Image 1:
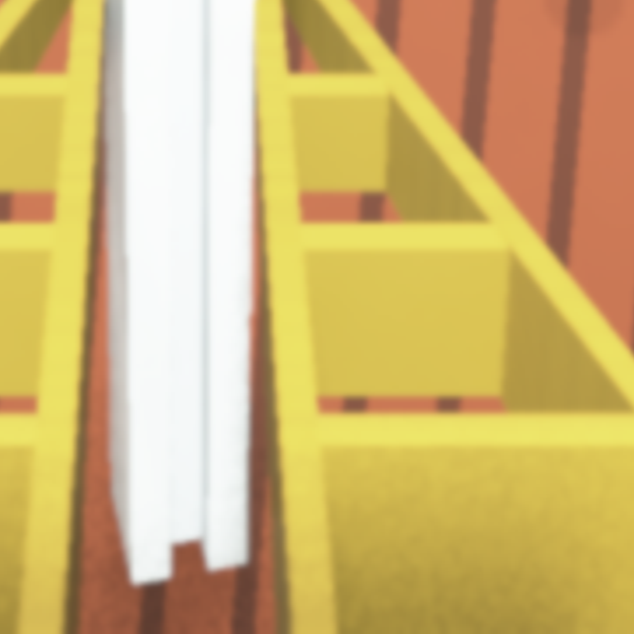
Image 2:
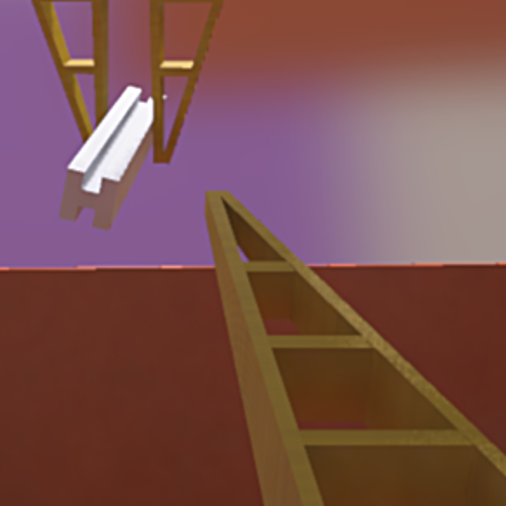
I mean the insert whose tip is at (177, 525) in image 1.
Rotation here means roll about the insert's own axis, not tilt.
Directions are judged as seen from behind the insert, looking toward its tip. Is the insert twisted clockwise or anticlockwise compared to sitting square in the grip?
anticlockwise
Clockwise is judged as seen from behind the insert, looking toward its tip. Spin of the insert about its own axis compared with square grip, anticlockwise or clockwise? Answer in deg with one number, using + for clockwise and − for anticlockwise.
-12
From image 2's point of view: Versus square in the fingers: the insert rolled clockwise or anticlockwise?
clockwise
